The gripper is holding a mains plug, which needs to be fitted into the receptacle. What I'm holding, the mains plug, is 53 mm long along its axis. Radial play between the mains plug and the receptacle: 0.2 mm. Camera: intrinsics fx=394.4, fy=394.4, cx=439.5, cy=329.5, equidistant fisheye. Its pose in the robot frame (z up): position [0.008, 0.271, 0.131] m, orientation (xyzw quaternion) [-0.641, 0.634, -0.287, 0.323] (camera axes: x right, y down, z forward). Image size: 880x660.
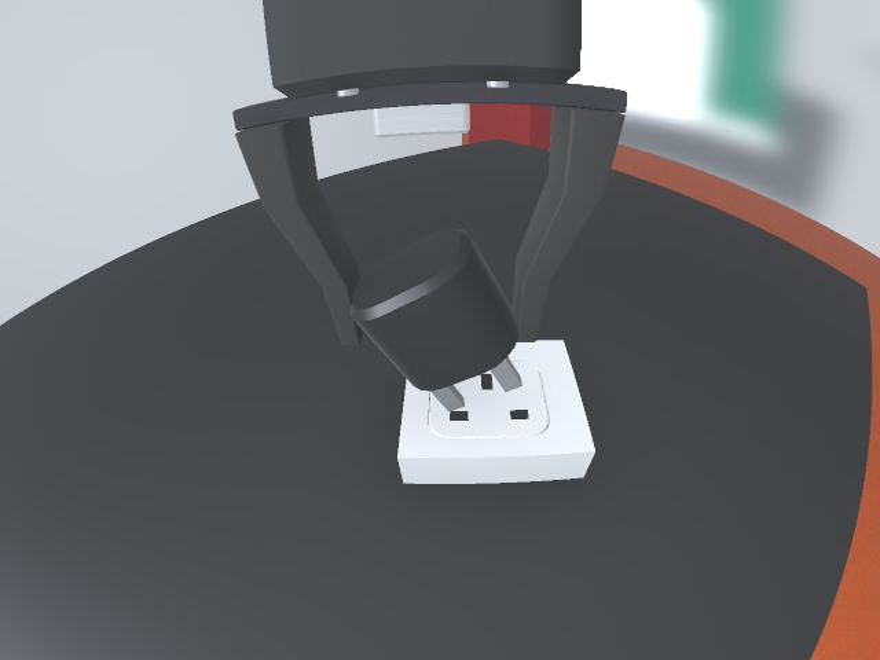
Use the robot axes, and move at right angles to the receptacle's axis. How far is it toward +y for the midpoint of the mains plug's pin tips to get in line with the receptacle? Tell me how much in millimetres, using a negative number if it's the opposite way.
-1.9

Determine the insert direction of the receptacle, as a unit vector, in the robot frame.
[0.00, 0.00, -1.00]

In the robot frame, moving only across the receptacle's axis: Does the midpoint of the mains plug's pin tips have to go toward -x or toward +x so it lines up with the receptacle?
-x

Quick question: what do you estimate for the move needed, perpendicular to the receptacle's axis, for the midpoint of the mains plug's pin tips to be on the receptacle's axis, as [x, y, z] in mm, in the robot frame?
[-1.8, -1.9, 0.0]

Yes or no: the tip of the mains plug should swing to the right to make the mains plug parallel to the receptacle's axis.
No

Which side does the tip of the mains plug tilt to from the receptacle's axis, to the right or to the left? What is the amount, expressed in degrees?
Right, 27°

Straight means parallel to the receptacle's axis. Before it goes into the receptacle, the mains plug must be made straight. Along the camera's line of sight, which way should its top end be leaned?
Away from the camera

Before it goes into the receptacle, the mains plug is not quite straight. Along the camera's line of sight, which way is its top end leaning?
Toward the camera

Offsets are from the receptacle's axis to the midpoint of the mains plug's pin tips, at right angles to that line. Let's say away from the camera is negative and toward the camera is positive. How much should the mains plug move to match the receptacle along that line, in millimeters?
+1.6 mm

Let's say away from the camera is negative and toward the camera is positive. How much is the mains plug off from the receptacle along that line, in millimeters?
-1.6 mm

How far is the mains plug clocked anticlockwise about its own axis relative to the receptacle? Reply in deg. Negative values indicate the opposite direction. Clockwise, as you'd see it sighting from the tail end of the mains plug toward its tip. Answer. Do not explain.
0

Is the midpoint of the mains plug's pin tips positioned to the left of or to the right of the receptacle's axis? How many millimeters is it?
Left, 2.1 mm

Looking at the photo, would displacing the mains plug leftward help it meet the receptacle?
No
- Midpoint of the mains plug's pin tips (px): (483, 376)
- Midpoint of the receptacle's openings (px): (487, 396)
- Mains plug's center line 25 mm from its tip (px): (450, 330)
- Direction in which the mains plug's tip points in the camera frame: [0.50, 0.67, 0.55]
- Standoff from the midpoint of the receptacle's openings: 8.8 mm
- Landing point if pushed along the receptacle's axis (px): (482, 392)
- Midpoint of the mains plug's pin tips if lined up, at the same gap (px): (489, 379)
